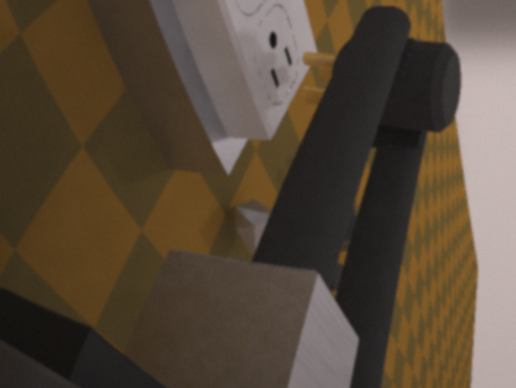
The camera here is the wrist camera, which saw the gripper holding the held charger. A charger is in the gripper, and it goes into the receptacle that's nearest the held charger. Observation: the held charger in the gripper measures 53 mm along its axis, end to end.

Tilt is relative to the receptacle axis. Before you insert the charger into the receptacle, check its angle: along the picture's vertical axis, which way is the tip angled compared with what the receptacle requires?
Up
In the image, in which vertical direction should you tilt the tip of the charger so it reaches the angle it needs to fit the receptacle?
Down
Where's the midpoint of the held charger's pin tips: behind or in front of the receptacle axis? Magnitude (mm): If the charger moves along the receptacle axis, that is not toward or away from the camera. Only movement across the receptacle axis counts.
behind, 8.3 mm
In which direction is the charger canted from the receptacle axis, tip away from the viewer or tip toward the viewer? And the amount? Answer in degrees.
away, 6.2 deg
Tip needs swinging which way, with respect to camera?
Toward the camera.
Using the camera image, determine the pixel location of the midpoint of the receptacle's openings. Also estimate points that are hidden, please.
(277, 54)
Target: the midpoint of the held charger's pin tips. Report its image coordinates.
(309, 72)
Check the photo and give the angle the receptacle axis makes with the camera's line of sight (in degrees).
62.0 deg
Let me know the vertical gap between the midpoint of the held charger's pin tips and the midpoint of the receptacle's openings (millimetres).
8.2 mm
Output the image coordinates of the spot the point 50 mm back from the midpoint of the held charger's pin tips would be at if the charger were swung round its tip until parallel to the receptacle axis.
(448, 71)
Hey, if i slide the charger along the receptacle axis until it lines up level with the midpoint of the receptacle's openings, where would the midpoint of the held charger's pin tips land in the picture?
(288, 72)
